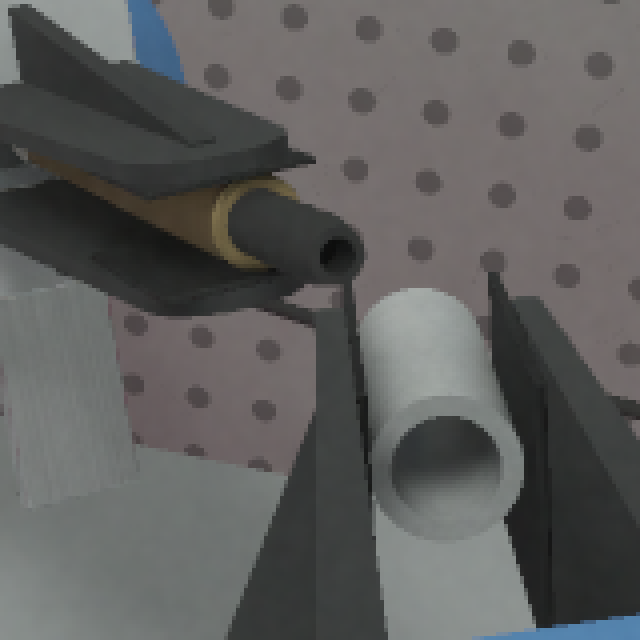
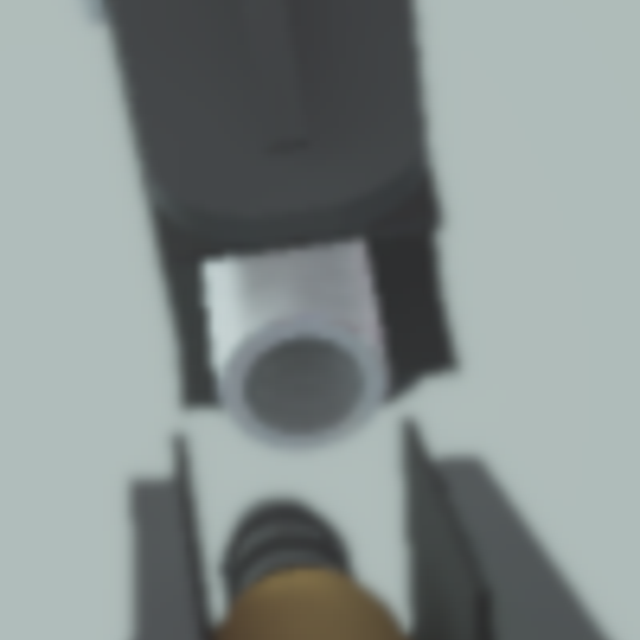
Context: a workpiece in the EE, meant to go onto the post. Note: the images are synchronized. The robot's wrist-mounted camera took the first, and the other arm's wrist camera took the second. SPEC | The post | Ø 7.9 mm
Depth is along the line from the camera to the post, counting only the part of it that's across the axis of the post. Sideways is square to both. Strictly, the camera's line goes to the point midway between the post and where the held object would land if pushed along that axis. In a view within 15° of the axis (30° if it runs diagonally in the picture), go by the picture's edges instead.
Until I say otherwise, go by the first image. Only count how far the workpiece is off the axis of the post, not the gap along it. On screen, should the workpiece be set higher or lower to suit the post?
higher
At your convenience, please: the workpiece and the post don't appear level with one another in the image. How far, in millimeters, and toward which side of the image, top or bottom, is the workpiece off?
Toward the bottom, 4.7 mm
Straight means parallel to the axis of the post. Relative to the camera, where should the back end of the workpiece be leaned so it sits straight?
Away from the camera
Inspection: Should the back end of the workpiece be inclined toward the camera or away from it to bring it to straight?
The back end should be inclined 18° away from the camera.
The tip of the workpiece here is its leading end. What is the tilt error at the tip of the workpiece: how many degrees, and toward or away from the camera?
18° away from the camera
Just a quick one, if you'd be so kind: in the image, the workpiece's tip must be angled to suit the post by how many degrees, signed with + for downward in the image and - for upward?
+13°
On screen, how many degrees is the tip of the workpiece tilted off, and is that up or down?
13°, up
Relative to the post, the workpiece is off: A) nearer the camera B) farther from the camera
A
